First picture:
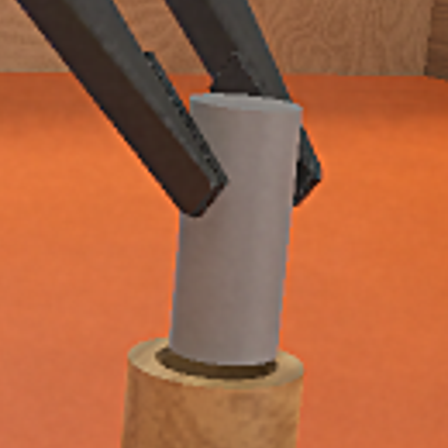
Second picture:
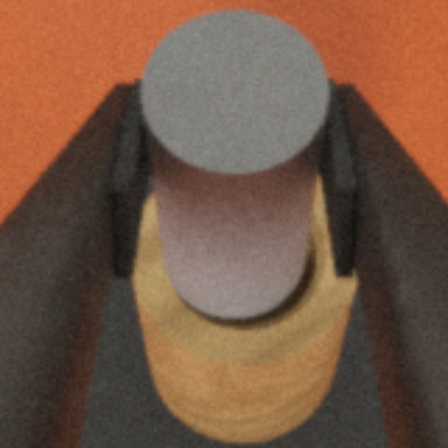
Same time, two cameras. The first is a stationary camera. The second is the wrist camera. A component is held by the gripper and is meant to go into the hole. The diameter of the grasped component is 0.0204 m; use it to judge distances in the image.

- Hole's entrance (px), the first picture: (216, 360)
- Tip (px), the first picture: (222, 349)
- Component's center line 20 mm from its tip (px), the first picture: (232, 244)
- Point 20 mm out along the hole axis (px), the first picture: (226, 256)
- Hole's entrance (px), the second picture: (245, 252)
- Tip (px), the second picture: (234, 248)
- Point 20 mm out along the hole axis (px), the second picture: (247, 194)
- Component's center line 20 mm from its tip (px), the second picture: (234, 190)
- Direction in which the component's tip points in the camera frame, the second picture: [-0.03, 0.48, 0.87]
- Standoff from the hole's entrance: 2.0 mm
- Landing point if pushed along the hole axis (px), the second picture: (234, 254)
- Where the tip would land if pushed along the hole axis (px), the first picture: (221, 359)
